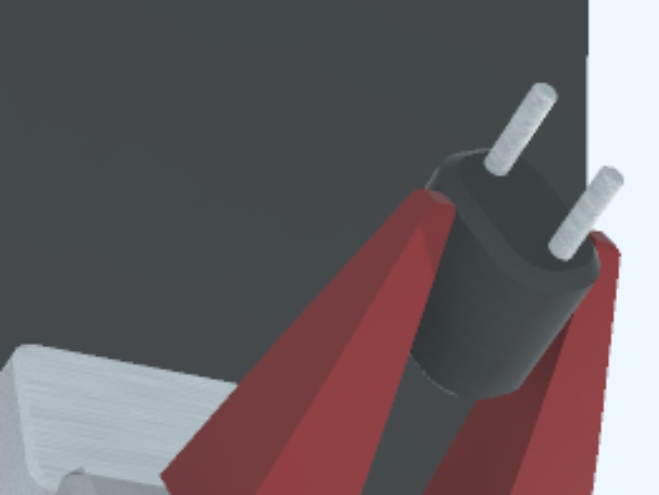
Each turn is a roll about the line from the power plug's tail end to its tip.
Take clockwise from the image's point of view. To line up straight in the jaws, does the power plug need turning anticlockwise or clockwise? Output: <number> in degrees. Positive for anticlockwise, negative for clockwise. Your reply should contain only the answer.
-23

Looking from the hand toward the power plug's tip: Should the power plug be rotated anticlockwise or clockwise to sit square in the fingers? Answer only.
anticlockwise

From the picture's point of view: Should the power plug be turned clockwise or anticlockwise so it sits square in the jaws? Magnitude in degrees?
23° clockwise
